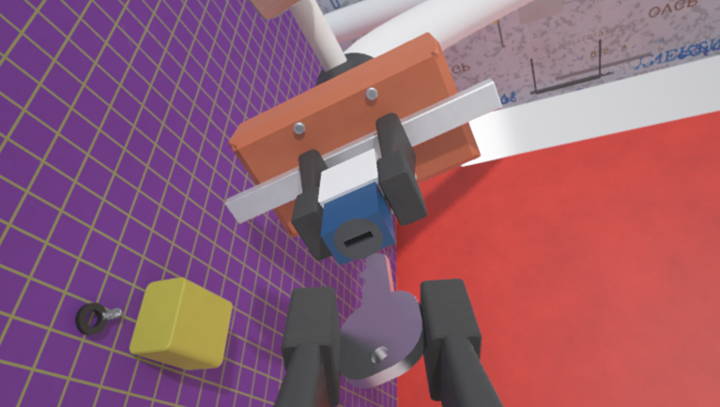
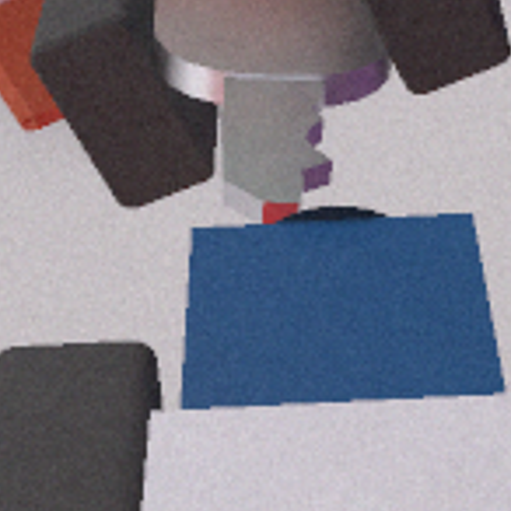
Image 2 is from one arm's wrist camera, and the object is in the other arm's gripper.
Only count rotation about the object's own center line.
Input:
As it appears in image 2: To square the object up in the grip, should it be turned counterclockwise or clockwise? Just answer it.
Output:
counterclockwise

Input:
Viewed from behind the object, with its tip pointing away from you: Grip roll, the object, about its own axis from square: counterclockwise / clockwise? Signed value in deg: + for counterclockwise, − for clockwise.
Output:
+28

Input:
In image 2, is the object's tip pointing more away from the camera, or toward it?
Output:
toward
